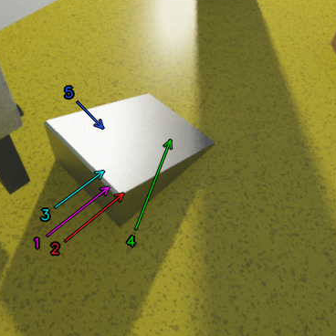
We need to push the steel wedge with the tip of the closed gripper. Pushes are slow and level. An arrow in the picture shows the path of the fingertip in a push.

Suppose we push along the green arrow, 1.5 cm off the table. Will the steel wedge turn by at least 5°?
Yes
